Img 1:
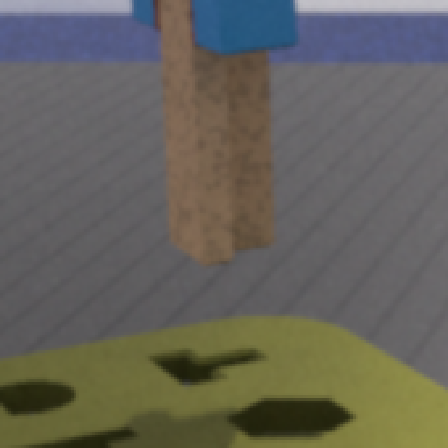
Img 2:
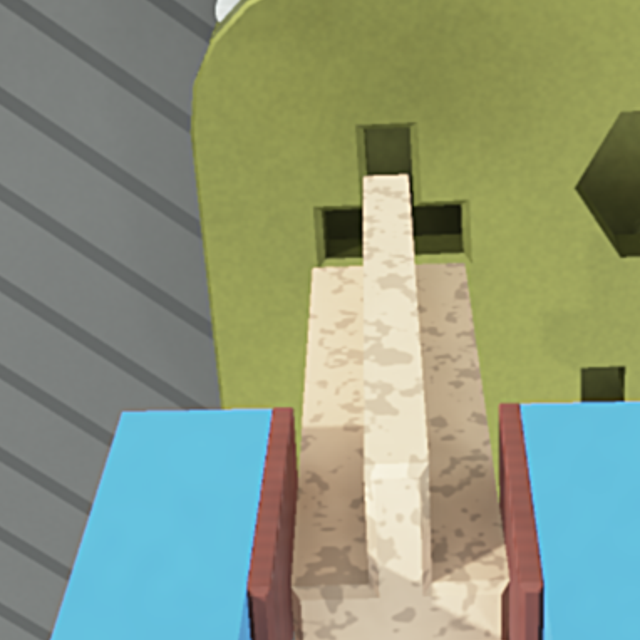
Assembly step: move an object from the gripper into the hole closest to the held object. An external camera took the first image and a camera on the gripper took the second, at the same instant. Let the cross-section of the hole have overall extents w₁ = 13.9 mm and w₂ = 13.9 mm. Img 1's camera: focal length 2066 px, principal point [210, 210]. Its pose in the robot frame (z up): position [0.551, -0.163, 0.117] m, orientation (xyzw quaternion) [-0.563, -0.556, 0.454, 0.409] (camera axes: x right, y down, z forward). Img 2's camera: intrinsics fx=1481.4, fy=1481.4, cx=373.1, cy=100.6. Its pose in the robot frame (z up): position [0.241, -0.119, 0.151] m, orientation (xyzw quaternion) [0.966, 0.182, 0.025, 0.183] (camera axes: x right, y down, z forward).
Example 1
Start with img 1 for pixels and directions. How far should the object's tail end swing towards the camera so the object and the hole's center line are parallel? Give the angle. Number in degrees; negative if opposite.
-1
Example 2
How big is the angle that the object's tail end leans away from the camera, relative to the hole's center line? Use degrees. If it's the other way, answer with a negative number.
-1
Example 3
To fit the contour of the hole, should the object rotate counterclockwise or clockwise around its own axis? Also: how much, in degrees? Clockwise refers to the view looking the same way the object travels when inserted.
counterclockwise, 1°
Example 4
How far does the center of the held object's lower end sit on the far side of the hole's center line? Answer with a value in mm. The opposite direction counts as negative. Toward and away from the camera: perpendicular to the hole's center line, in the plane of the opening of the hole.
+1
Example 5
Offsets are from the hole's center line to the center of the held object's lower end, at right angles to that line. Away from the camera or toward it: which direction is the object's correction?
Toward the camera.
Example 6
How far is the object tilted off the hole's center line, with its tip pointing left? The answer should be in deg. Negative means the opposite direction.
+1
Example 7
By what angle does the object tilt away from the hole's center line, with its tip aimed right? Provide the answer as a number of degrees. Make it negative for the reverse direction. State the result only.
-1
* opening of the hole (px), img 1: [213, 362]
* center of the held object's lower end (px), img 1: [228, 249]
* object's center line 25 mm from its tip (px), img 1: [221, 81]
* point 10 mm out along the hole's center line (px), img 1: [209, 297]
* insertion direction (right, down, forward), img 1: [0.06, 0.97, 0.25]
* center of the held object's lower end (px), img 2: [388, 242]
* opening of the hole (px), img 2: [390, 196]
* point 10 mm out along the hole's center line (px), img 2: [389, 242]
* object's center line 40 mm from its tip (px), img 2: [398, 528]
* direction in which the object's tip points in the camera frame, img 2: [-0.01, -0.35, 0.94]
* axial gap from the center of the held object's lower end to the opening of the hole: 17 mm
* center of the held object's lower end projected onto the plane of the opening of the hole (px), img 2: [389, 165]
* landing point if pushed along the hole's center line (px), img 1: [234, 358]
